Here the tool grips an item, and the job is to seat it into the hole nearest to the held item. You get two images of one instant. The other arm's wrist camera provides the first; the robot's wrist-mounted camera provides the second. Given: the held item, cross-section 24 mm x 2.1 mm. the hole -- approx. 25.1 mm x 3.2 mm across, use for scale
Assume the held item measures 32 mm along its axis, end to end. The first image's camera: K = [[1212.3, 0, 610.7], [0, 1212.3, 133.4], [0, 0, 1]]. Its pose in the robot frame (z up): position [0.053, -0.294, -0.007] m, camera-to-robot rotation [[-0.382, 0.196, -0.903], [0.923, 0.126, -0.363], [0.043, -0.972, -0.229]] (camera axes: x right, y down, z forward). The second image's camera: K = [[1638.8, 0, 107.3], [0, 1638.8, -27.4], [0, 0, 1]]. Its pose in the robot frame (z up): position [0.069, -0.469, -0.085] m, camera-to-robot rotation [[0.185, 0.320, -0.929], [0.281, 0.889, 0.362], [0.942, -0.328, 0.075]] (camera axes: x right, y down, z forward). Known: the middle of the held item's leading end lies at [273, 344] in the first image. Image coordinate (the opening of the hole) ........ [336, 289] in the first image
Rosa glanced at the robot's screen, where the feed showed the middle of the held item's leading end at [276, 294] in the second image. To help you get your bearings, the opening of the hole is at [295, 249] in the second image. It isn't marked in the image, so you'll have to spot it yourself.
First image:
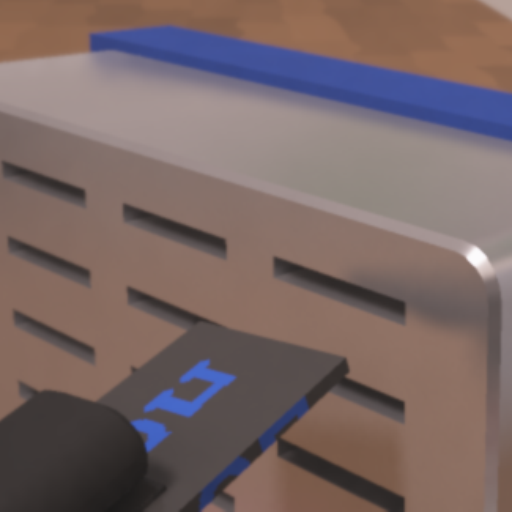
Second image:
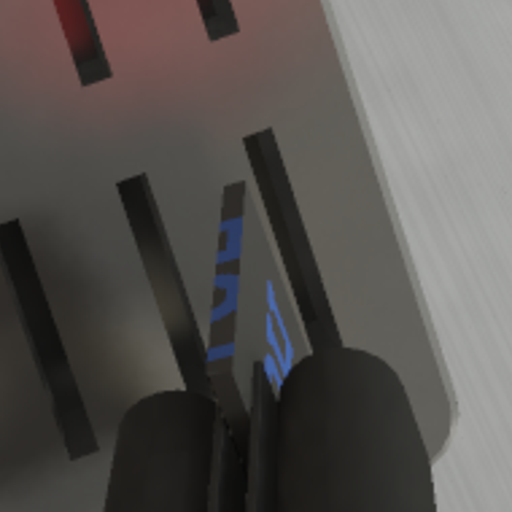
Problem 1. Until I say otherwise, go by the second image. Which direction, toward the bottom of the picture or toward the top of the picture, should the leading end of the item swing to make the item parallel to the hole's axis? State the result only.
Down

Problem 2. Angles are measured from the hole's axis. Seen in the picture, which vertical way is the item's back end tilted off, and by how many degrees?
Down, 12°

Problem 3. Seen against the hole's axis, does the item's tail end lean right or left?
Left

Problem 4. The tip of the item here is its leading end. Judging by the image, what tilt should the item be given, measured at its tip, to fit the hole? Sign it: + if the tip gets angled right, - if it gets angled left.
-13°

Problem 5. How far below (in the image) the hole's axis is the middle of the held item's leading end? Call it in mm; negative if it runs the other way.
+1.4

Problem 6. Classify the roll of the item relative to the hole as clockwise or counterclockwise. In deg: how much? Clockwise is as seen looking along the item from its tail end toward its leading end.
1° counterclockwise

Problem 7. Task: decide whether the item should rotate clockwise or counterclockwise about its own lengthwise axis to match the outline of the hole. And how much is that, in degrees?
1° clockwise
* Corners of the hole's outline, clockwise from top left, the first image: [273, 255], [405, 302], [405, 326], [273, 277]
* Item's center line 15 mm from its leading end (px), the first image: [183, 420]
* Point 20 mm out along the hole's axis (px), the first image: [202, 334]
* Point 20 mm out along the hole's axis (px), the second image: [346, 309]
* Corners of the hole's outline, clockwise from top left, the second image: [241, 137], [271, 127], [347, 358], [318, 369]
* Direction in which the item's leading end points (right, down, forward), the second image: [0.11, -0.31, 0.94]
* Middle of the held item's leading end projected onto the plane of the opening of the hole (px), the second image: [254, 264]
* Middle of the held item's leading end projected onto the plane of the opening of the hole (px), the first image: [336, 321]
